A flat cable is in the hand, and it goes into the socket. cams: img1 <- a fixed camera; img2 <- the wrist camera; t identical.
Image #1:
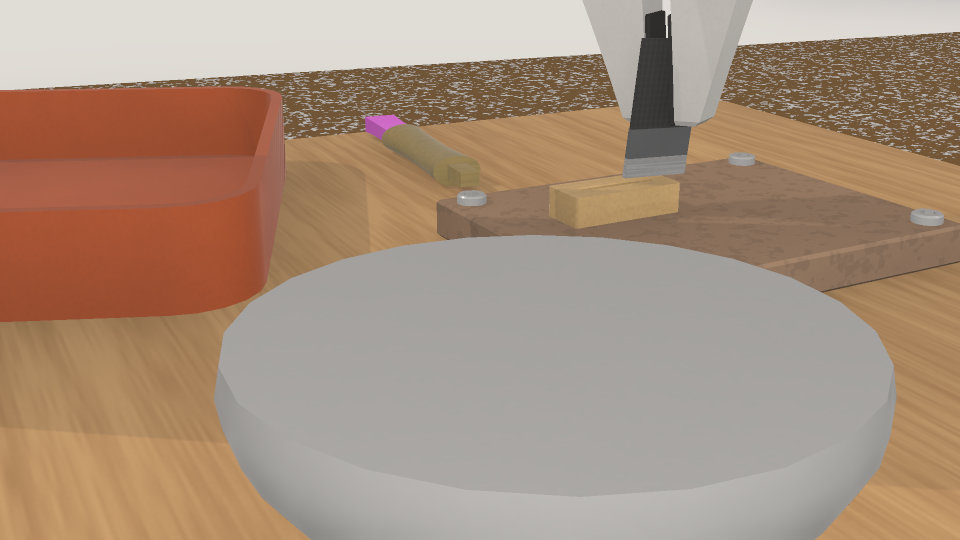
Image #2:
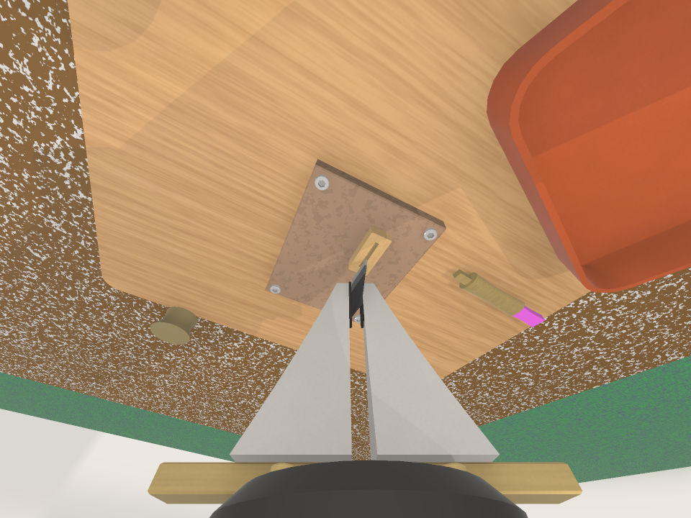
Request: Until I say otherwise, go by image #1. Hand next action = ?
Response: Tilt the flat cable's rear end 5.0° to the left, pivoting on its leading end. Twist it 2.5° clockwise, as seen from its rear end. Shift the flat cable 7.7 mm to the left and 5.8 mm toward the viewer. Then push it straight in.
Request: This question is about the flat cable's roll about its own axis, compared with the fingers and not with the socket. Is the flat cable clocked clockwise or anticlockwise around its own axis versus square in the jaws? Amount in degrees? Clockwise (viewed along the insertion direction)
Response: clockwise, 22.8°
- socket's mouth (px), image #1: (615, 184)
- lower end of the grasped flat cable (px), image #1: (653, 175)
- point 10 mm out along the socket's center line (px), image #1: (617, 135)
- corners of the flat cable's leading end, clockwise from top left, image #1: (622, 176), (681, 172), (684, 173), (625, 178)
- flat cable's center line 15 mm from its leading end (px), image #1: (664, 103)
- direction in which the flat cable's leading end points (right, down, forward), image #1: [-0.09, 0.93, 0.35]
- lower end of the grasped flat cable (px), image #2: (359, 269)
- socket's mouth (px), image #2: (368, 255)
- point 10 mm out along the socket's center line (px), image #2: (369, 269)
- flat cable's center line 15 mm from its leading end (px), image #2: (356, 291)
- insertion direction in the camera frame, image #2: [0.06, -0.62, 0.78]
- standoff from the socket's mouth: 0.7 mm
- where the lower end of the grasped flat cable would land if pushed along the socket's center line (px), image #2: (359, 269)
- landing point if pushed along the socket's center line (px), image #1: (653, 178)
